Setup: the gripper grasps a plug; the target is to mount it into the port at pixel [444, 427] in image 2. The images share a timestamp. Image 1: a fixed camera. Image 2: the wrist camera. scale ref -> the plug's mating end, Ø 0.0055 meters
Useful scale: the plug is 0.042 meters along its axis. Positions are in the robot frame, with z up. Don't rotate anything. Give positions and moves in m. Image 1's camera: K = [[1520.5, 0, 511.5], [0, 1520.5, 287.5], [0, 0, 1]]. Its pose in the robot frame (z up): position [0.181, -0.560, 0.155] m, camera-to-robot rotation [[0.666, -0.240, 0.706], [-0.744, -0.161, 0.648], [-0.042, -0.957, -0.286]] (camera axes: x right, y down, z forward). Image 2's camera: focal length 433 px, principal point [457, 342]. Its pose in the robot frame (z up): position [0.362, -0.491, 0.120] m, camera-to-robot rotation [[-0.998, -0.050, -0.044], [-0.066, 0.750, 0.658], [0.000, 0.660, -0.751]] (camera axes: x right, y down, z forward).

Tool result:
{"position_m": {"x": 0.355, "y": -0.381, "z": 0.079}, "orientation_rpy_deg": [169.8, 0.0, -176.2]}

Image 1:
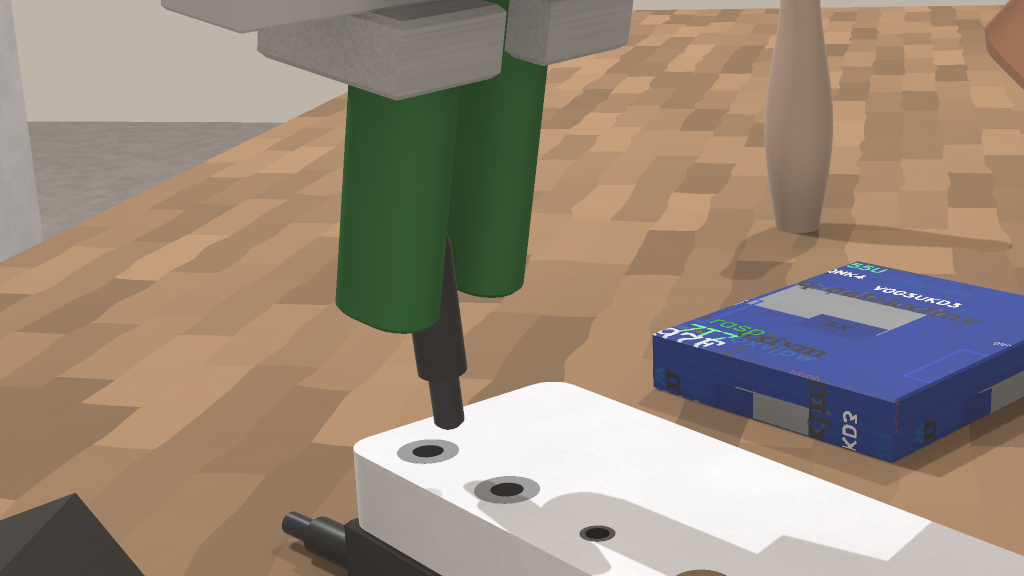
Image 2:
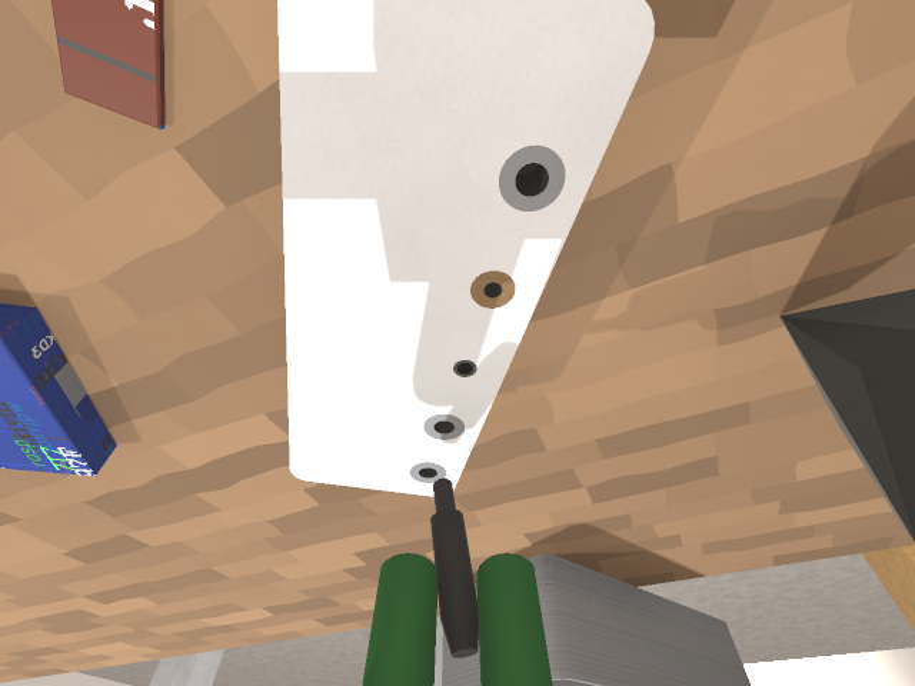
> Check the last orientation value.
[169.8, 0.0, -176.2]
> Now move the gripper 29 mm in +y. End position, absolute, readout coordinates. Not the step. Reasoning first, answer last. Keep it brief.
Now at {"x": 0.355, "y": -0.381, "z": 0.079}
Move by {"x": 0.000, "y": 0.029, "z": 0.000}
x: 0.355 + 0.000 = 0.355
y: -0.381 + 0.029 = -0.352
z: 0.079 + 0.000 = 0.079
So: {"x": 0.355, "y": -0.352, "z": 0.079}
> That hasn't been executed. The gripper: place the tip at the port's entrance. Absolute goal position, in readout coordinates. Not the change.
{"x": 0.355, "y": -0.394, "z": 0.070}
